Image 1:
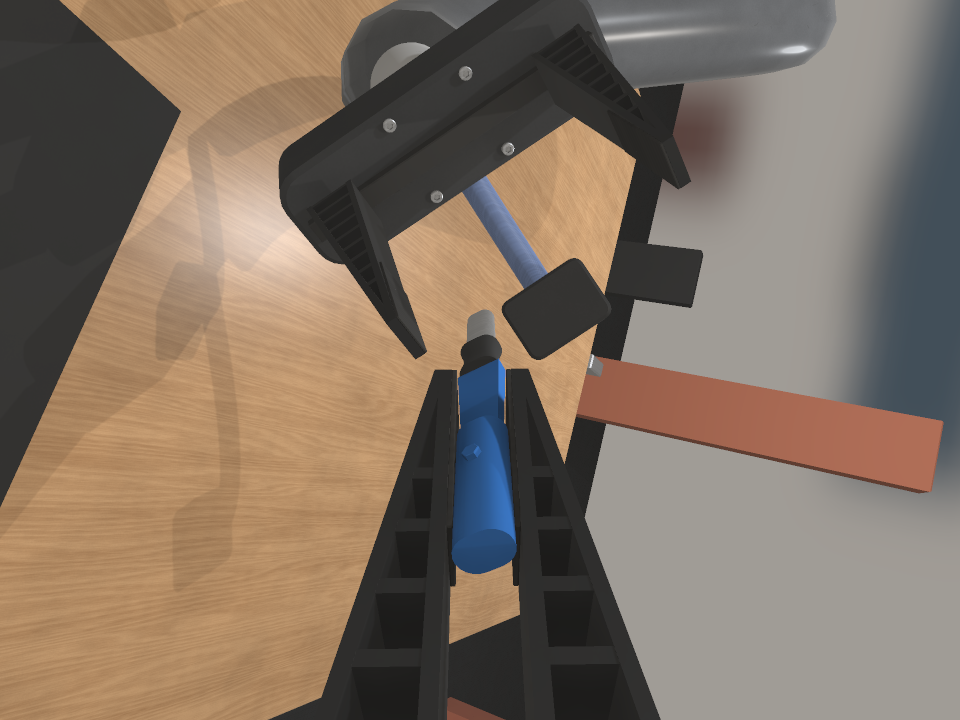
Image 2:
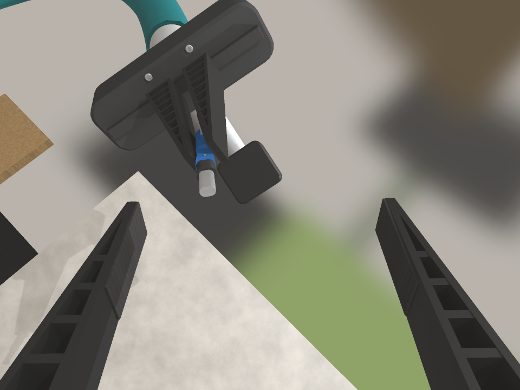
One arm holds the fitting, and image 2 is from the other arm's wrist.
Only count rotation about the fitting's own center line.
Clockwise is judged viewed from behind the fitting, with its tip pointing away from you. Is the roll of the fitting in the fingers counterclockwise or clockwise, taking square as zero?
Counterclockwise

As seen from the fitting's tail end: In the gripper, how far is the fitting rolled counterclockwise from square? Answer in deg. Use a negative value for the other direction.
27

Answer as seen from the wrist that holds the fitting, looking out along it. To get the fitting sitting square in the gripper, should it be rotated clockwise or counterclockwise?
Clockwise

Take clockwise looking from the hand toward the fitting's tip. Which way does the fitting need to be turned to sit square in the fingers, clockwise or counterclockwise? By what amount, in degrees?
Clockwise, 27 degrees

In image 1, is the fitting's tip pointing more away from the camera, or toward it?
Away
